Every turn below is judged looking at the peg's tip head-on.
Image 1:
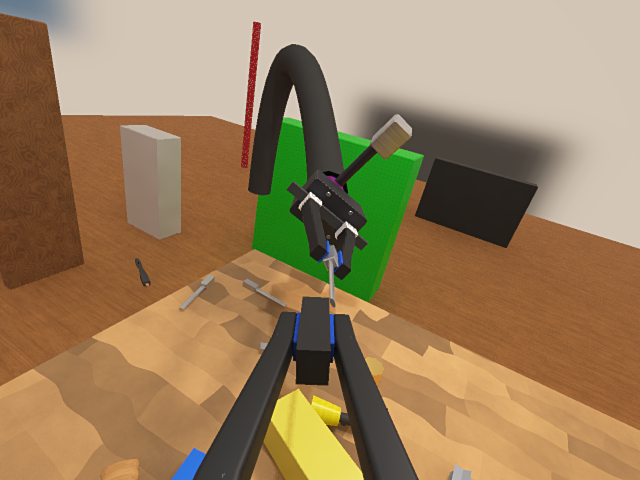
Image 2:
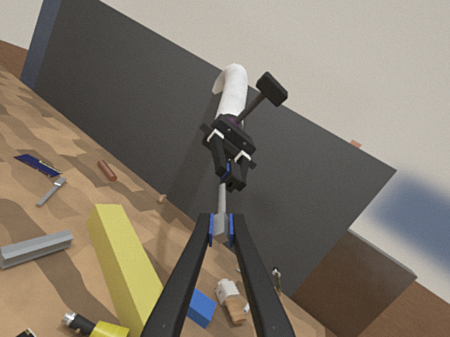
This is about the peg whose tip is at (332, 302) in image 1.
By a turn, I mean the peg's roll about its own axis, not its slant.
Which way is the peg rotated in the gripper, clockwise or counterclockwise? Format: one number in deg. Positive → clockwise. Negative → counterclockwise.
29
